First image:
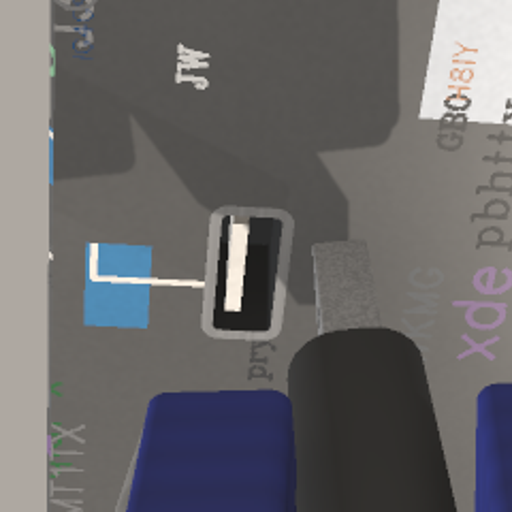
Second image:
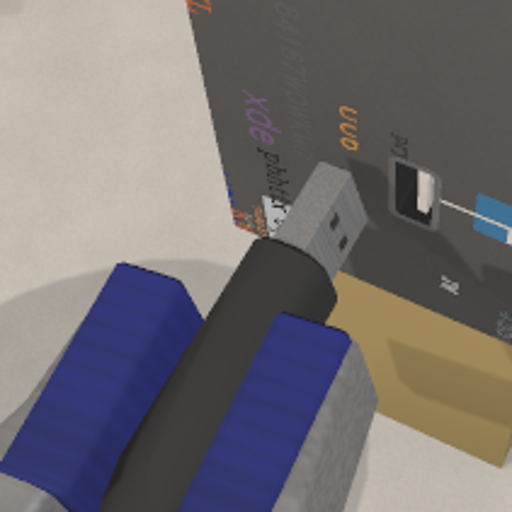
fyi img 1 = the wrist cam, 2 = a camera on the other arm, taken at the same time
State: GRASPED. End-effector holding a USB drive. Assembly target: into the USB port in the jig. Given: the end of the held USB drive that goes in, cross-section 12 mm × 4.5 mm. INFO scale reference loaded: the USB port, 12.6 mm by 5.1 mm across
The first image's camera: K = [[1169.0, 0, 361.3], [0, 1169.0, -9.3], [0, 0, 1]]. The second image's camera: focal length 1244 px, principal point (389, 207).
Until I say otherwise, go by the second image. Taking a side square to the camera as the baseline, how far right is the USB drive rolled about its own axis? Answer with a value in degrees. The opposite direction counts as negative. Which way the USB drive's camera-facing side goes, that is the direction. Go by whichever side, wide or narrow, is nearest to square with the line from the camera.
-25
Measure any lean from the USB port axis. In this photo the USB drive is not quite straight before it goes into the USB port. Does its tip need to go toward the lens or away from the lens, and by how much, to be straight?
Away from the lens, 4°
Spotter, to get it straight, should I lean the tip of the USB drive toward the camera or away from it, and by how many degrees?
Away from the camera, 4°
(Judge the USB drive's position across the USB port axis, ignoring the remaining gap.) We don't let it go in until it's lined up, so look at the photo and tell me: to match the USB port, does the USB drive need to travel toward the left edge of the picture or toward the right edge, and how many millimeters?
Toward the right edge, 8 mm
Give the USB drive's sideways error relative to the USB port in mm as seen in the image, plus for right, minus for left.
-8 mm
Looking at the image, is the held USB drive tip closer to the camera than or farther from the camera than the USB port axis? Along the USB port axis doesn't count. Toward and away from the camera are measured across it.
farther
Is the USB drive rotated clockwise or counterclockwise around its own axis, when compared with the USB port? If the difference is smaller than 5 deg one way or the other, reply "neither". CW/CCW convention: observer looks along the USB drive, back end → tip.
counterclockwise
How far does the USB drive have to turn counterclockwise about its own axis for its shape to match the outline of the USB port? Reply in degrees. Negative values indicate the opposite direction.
-9
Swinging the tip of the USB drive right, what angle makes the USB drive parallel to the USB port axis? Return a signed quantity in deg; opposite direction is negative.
-1
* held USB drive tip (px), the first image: (342, 298)
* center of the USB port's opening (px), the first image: (246, 275)
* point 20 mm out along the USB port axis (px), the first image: (240, 462)
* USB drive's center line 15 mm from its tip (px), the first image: (360, 427)
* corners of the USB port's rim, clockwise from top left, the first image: (222, 214), (283, 218), (269, 332), (212, 329)
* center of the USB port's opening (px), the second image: (413, 194)
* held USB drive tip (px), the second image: (345, 190)
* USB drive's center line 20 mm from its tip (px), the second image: (265, 323)
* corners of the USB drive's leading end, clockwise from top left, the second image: (319, 158), (351, 170), (369, 219), (339, 207)
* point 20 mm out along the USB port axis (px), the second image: (341, 326)
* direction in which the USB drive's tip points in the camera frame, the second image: [0.46, -0.80, 0.38]
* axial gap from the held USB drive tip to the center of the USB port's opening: 3 mm
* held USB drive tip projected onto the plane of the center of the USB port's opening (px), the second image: (355, 172)
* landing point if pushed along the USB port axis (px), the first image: (340, 275)
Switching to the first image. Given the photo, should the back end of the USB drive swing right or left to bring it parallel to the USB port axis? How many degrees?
2 deg left
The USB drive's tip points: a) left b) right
a
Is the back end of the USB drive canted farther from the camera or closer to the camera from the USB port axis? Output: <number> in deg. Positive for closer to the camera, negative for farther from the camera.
+4
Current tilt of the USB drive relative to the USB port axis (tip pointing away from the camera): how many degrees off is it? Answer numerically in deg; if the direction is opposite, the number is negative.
+4
